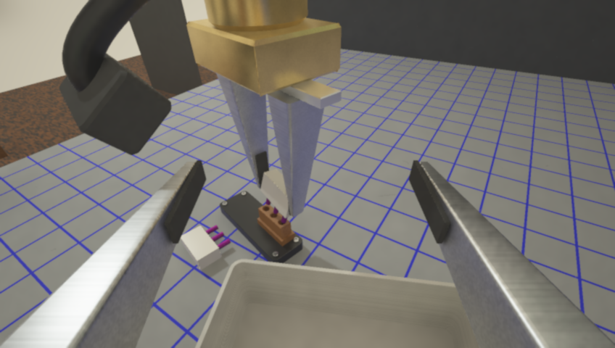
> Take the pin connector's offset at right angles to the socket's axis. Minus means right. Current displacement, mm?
-2.0 mm
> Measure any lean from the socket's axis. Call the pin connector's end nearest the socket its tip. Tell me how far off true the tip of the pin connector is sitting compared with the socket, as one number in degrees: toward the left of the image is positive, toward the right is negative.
15.4°
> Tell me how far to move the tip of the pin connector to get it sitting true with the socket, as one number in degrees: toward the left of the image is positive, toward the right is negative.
-15.4°
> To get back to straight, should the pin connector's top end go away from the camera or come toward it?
Away
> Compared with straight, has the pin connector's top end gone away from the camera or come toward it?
Toward
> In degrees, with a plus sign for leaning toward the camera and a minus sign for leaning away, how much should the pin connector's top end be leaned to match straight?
-4.0°
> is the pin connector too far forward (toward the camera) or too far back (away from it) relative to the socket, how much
too far forward, 4.6 mm
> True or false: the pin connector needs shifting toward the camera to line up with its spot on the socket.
False
